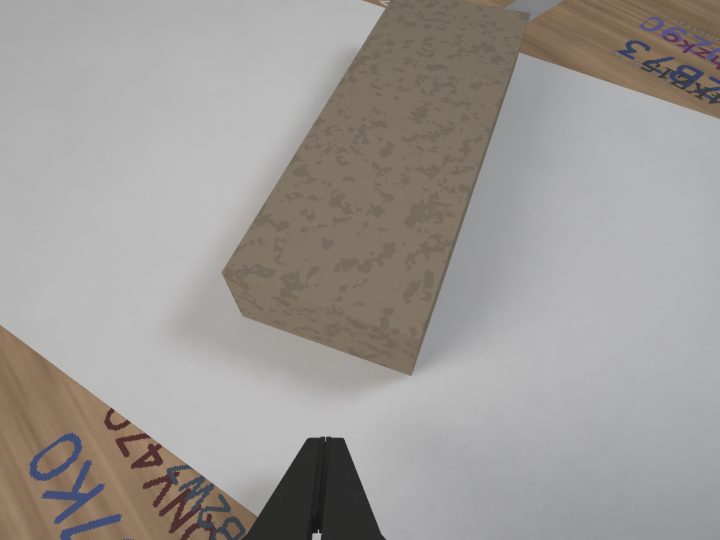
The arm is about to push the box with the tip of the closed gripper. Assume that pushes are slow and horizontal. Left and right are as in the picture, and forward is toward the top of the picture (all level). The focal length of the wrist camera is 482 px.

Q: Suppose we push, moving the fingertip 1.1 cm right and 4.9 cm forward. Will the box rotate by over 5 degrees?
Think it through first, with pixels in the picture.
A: The push goes from (326, 443) to (366, 278).
In the picture, it goes mostly up.
The center of mass is at (403, 147). Projected to the push's height, it's at (404, 137).
The push's line passes through the center of mass.
Pushing up, through the center of mass, slides it with almost no turn.
Answer: No

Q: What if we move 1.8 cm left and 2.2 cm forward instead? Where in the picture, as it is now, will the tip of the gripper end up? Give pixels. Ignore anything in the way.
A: (263, 362)

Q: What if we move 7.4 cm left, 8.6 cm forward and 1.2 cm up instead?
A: (110, 166)
